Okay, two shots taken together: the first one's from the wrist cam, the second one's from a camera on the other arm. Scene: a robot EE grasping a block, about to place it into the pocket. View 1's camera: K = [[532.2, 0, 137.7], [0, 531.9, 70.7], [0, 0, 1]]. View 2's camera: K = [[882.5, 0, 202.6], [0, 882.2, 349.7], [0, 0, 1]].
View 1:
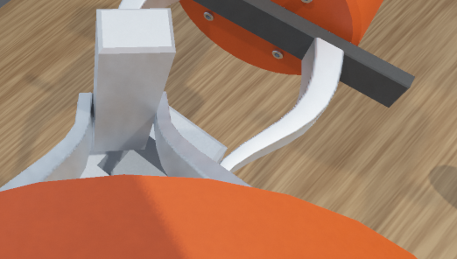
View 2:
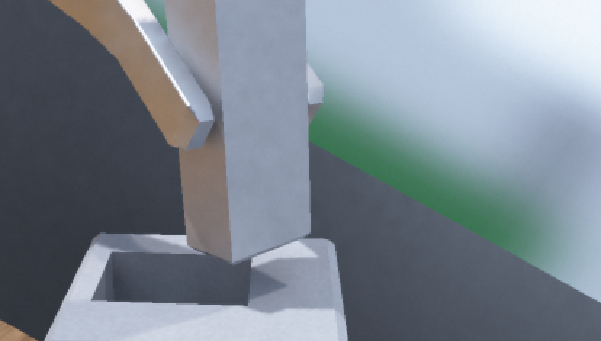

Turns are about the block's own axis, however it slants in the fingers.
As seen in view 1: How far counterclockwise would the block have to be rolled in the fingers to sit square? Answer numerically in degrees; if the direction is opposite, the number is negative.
-3

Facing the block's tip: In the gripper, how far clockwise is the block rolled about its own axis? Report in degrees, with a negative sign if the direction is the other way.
3

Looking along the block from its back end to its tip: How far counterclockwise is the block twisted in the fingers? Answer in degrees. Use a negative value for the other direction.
3
